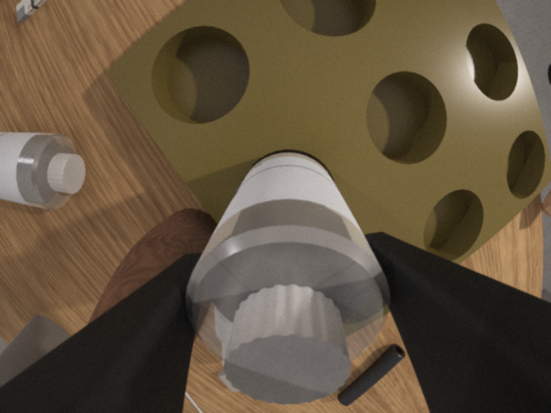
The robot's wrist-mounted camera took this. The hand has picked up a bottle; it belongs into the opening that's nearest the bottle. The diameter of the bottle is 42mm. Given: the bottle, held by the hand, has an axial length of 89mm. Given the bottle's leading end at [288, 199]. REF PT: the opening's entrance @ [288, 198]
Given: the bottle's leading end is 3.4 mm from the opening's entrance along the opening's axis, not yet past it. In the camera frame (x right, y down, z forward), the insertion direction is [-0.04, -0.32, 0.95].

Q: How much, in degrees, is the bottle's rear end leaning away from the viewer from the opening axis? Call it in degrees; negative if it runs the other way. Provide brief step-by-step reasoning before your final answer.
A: If it were straight, the bottle would be seen about 18° from end-on
It's seen about 19° from end-on
Its rear end leans 19 - 18 = 1° away from the viewer, so its leading end points toward the viewer
Answer: +1
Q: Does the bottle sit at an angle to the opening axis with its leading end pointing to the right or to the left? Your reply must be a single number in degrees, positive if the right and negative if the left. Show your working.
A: Leading end at [288, 199]
50 mm back along its center line: [288, 257]
If it were straight, that would be at [299, 253]
The difference has a component of 12.6 px to the left
At about 3.64 px/mm, that's 12.6 / 3.64 = 3.5 mm
Its rear end leans asin(3.5 / 50) = 4° that way, so its leading end points to the right
Answer: +4
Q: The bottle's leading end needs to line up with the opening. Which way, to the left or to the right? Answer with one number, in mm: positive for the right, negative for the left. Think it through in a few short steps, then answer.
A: Leading end at [288, 199], opening at [288, 198]
Gap along the axis ≈ 3.4 mm
Pushed straight in, it lands at [287, 196]
Its miss has a component of 0.6 px to the left
Scale that way ≈ 2.21 px/mm
Offset = 0.6 / 2.21 = 0.3 mm
Answer: +0.3
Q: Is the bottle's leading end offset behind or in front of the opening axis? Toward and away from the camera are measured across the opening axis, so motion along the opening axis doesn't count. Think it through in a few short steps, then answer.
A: Leading end at [288, 199], opening at [288, 198]
Gap along the axis ≈ 3.4 mm
Pushed straight in, it lands at [287, 196]
Its miss has a component of 1.8 px toward the viewer
Scale that way ≈ 2.1 px/mm
Offset = 1.8 / 2.1 = 0.9 mm
Answer: In front
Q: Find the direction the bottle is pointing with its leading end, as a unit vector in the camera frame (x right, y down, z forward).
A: [0.03, -0.34, 0.94]
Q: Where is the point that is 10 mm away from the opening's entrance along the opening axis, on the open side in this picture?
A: [290, 205]
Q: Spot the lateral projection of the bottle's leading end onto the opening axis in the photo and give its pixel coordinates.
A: [288, 200]
